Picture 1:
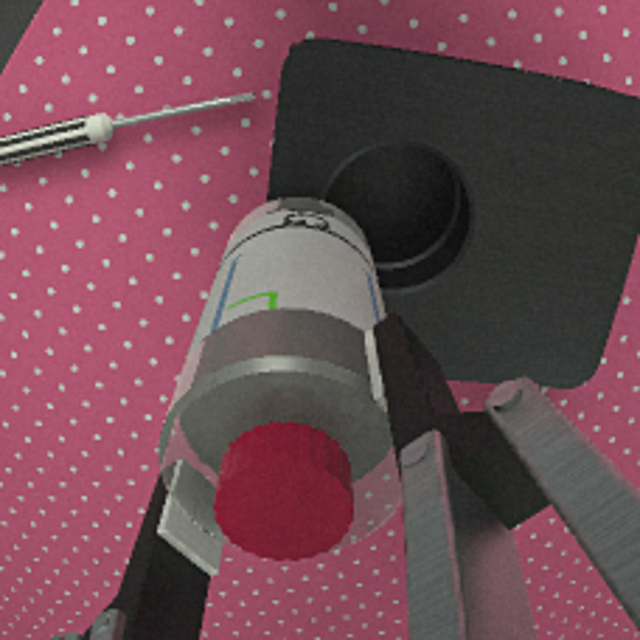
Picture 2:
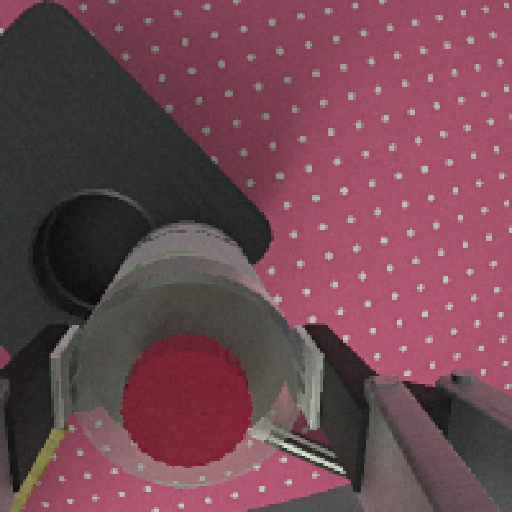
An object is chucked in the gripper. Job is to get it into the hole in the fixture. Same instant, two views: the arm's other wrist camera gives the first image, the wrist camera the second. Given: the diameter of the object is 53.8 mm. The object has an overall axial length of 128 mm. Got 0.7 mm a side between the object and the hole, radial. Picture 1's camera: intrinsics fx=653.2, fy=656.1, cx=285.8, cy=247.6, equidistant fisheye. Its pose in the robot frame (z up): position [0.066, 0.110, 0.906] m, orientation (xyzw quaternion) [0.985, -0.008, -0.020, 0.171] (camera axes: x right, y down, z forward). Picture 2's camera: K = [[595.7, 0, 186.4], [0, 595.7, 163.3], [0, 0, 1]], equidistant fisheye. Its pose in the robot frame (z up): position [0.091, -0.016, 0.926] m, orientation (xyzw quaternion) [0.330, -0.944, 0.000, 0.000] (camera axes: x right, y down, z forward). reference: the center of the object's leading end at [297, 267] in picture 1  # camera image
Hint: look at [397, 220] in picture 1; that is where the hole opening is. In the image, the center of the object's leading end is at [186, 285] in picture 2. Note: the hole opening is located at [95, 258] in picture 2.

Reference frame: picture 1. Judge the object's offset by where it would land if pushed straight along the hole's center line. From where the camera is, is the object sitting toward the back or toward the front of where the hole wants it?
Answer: back
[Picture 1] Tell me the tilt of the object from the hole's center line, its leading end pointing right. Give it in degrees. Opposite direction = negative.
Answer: 0
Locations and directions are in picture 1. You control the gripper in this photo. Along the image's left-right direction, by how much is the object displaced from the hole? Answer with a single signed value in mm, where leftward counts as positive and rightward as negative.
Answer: +38.5 mm
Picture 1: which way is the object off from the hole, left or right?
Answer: left
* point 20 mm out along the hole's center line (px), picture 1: [404, 238]
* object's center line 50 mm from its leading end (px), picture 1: [294, 329]
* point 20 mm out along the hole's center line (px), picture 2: [87, 266]
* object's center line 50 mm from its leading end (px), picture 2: [186, 316]
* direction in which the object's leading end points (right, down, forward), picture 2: [0.00, 0.00, 1.00]
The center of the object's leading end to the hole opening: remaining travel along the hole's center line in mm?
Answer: Can't tell exactly at this size: about 0 to 19 mm. A closer look would settle it.
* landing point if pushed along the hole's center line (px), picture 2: [186, 283]
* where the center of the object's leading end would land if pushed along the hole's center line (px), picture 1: [298, 262]
